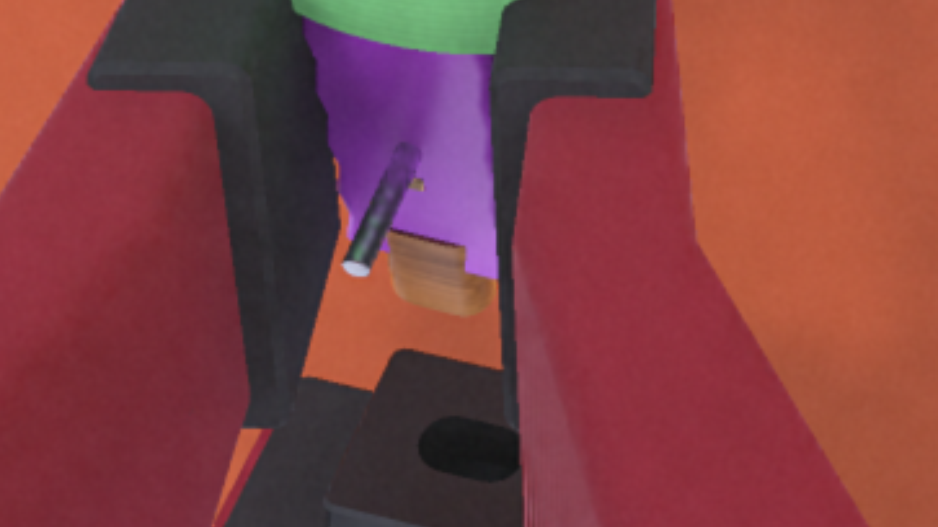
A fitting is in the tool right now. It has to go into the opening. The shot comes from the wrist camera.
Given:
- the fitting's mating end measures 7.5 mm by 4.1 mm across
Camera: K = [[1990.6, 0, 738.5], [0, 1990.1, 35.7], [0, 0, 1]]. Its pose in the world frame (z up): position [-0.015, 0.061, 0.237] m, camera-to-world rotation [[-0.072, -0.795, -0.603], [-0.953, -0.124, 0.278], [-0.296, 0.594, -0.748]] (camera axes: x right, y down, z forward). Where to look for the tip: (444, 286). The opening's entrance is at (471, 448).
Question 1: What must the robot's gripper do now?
Tilt the fitting's rear end 6° farther from the camera, pivoting on its tip. Then guide it straight in.

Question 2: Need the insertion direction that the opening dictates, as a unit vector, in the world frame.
[-0.99, 0.12, -0.12]

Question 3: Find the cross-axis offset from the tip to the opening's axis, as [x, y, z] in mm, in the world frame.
[0.0, 0.1, -0.2]

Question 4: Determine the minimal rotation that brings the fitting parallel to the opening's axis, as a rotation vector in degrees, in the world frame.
[0, 5, 3]

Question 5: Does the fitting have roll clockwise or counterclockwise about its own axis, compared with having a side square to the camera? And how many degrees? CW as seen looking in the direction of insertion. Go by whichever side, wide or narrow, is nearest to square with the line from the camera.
Clockwise, 28°

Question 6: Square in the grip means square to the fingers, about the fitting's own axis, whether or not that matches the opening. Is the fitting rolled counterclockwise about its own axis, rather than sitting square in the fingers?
No

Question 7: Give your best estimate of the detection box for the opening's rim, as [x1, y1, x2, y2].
[418, 415, 524, 482]

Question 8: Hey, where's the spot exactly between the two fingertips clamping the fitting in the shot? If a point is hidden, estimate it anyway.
(426, 77)

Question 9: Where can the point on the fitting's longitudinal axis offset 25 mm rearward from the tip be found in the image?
(409, 65)

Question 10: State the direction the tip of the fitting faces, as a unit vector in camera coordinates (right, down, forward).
[-0.03, 0.63, 0.78]

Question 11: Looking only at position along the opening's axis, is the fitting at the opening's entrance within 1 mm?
No

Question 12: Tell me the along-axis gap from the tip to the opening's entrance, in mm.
20.9 mm

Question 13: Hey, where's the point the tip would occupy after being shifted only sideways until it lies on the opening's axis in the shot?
(444, 283)

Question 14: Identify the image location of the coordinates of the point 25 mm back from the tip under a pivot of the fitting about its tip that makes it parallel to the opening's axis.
(403, 35)

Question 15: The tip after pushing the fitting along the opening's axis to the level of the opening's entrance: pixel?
(471, 451)
